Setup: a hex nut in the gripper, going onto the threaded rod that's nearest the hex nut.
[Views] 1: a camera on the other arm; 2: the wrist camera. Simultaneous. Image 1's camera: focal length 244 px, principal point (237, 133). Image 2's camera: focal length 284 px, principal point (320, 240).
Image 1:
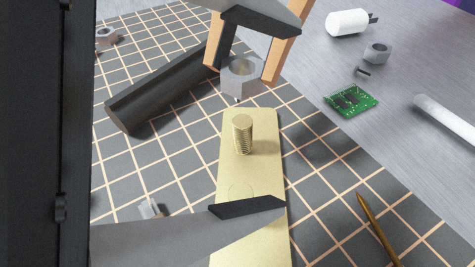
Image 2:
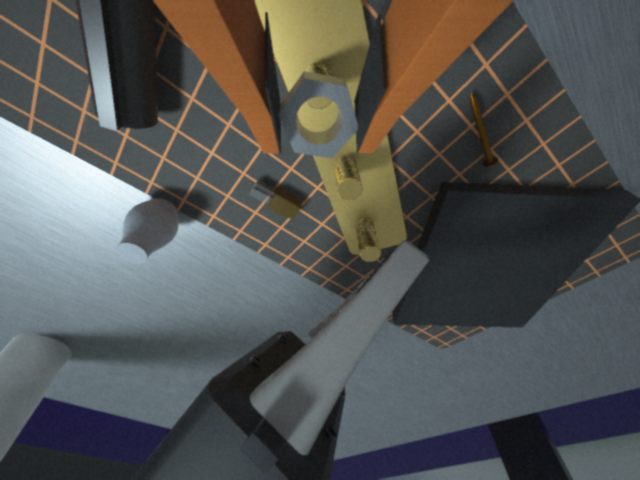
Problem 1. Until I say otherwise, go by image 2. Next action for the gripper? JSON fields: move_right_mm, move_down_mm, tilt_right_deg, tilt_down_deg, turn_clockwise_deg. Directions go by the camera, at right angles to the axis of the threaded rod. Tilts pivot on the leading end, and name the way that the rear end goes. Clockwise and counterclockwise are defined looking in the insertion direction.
{"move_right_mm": 0.5, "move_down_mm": 1.0, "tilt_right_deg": -3, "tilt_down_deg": 1, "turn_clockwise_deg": 0}
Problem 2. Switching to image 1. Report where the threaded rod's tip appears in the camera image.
(242, 120)
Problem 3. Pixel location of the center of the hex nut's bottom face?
(241, 84)
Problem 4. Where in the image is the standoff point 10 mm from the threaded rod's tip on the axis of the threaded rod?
(242, 111)
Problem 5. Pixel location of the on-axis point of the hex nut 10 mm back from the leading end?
(242, 71)
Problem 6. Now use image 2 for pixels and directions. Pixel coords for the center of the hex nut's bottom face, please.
(317, 110)
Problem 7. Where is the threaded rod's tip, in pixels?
(318, 92)
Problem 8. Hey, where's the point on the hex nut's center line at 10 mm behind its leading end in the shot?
(318, 118)
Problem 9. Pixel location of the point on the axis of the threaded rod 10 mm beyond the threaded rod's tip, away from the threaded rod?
(318, 98)
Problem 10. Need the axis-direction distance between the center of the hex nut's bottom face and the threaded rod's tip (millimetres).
32.9
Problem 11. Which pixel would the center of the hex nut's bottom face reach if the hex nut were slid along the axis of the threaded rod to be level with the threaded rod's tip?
(317, 90)
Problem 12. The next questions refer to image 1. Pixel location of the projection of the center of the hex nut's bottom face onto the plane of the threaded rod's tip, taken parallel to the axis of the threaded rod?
(242, 119)
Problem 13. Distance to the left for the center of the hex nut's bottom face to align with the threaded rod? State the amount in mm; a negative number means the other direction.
-0.1
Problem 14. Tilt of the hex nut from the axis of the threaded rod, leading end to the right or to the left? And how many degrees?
2.7 deg left
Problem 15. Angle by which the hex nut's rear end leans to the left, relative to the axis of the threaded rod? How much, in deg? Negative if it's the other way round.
-2.7
